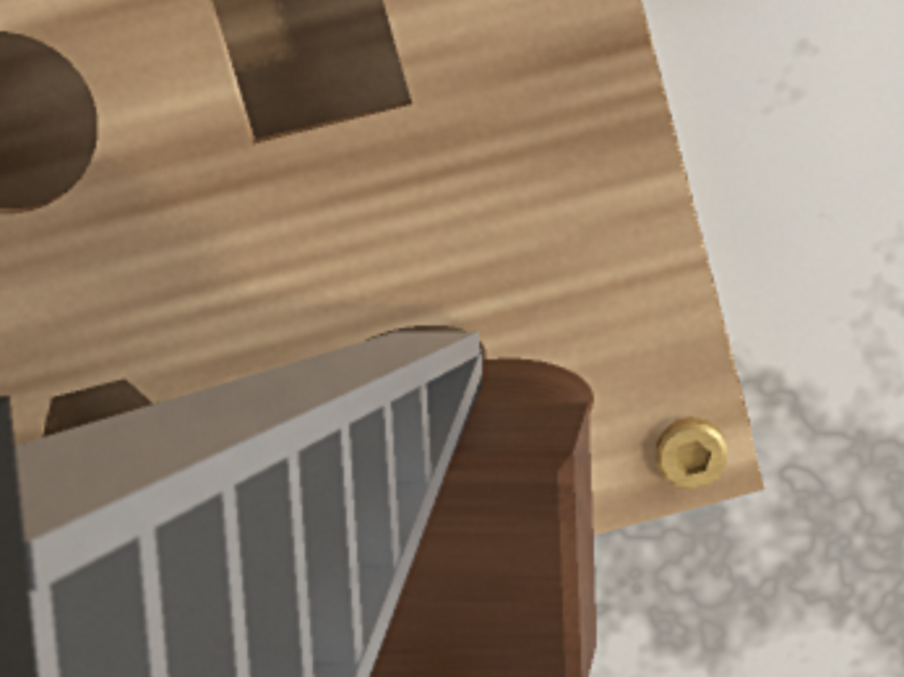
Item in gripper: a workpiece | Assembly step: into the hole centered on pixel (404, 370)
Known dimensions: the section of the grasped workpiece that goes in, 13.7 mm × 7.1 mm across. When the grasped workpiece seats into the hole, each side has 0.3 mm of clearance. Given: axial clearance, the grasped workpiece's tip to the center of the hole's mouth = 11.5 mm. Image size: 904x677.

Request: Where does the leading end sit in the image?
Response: (511, 397)
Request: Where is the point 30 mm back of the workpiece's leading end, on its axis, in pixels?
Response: (445, 566)
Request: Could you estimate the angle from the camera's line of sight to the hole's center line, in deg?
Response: 20°
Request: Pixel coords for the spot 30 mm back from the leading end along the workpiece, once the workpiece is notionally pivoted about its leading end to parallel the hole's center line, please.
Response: (502, 548)
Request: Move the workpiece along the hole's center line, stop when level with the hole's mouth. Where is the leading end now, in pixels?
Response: (514, 351)
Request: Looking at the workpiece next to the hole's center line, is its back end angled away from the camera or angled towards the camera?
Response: Away
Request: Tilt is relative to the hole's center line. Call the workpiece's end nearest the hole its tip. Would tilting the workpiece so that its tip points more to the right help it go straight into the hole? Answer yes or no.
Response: no
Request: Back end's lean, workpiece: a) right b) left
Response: b
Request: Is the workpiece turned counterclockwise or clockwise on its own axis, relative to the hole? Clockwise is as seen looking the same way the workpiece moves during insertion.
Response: Clockwise
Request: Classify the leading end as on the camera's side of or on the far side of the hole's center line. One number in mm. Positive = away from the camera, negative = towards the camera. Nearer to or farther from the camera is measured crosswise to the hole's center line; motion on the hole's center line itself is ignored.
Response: -2.8
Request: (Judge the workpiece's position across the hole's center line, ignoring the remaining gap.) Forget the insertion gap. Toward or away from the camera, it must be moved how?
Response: Away from the camera
